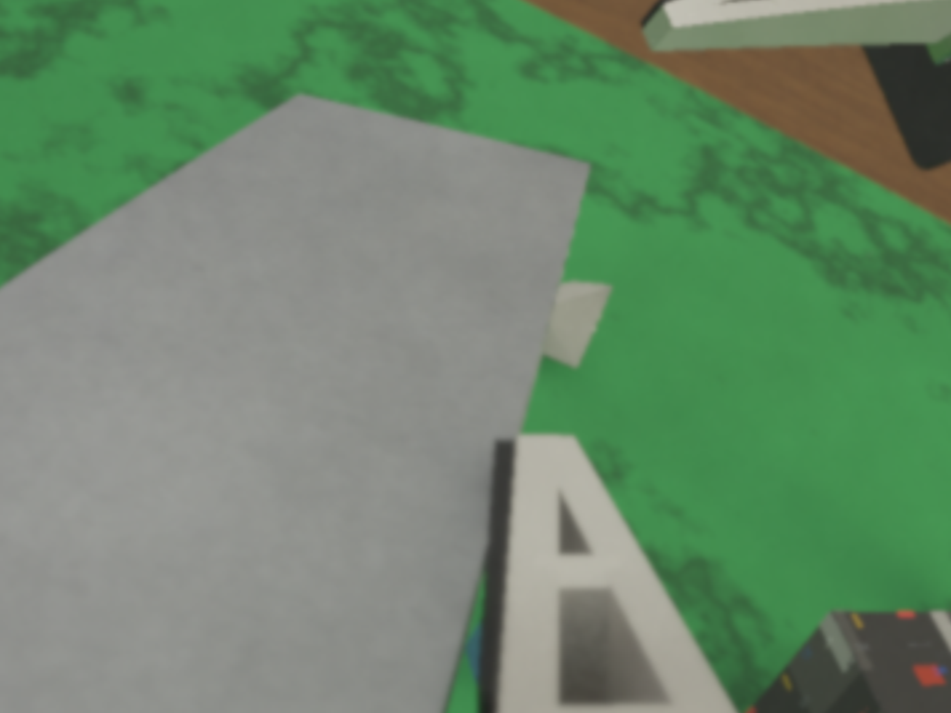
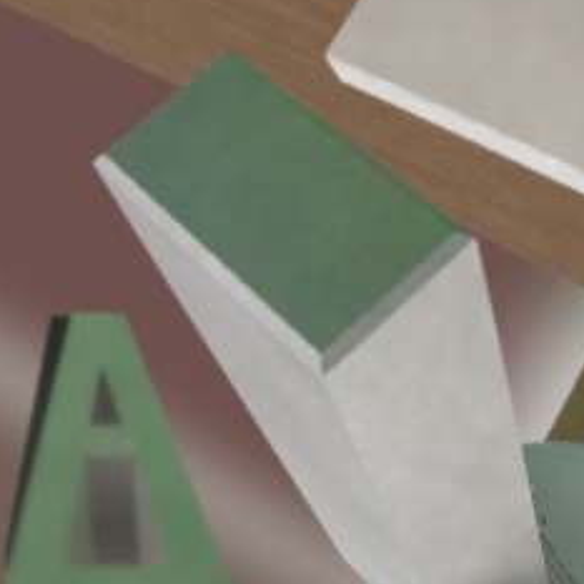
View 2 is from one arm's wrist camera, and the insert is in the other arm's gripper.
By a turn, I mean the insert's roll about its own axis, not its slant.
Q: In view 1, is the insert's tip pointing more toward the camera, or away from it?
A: Away

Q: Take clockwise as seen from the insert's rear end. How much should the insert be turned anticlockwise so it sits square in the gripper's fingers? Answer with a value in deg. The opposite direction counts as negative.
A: 14

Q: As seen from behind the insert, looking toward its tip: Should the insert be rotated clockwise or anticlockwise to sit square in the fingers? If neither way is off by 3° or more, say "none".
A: Anticlockwise

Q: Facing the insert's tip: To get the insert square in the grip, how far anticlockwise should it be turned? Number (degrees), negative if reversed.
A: -14
